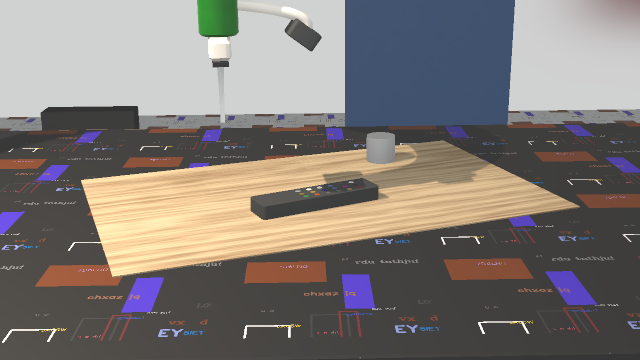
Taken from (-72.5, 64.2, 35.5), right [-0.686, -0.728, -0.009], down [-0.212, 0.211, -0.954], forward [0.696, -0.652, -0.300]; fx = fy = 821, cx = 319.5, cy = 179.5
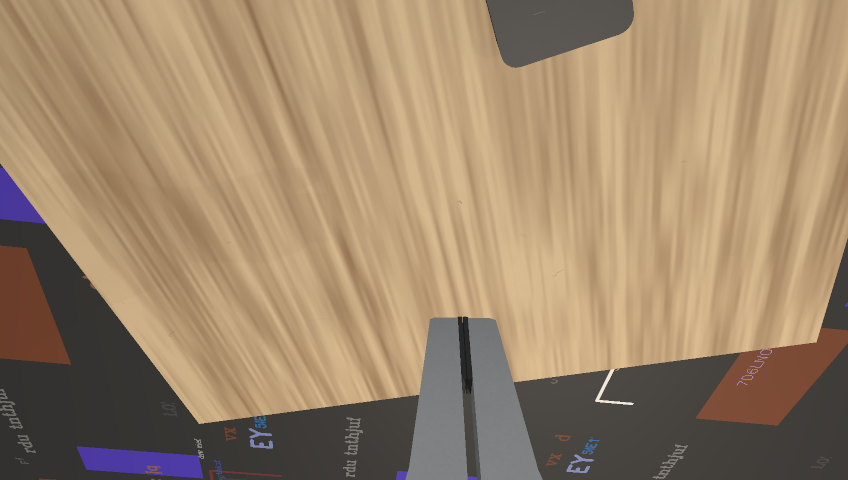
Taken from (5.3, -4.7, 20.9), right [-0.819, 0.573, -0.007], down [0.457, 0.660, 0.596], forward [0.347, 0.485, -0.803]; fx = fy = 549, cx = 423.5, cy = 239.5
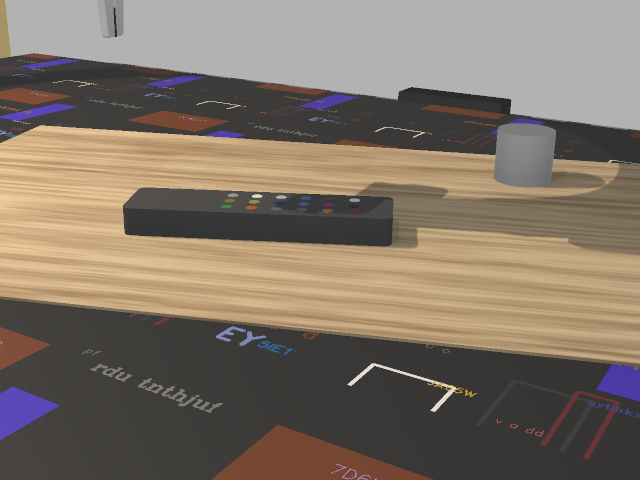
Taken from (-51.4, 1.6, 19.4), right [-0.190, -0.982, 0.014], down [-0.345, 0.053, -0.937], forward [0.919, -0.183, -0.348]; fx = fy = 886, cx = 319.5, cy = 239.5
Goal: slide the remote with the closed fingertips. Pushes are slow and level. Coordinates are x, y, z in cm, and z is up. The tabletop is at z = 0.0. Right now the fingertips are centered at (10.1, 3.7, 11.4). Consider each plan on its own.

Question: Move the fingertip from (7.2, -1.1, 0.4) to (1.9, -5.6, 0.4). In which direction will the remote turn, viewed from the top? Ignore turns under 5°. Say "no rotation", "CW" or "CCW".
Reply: CCW

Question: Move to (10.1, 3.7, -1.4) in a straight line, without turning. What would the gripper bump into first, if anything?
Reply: The table

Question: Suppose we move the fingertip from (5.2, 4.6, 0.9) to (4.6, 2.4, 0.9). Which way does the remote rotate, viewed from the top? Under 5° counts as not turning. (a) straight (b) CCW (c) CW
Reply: a

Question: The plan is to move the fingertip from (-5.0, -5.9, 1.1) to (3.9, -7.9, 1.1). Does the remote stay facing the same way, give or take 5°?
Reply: No

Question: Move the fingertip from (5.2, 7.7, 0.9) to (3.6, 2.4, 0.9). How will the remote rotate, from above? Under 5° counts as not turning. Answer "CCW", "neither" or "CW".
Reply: neither

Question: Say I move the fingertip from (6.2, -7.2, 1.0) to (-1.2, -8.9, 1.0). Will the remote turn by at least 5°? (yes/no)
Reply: yes

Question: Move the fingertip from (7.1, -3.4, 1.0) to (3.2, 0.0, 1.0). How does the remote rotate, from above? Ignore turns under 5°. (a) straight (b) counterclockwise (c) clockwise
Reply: b

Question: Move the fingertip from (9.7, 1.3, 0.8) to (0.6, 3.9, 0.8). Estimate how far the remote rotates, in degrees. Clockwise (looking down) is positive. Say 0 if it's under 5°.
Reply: -27

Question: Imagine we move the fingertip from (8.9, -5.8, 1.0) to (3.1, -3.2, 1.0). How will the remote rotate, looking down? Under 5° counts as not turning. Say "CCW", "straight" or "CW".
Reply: CCW

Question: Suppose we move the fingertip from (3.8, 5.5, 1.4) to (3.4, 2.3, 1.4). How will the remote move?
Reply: It slides along with almost no turn.
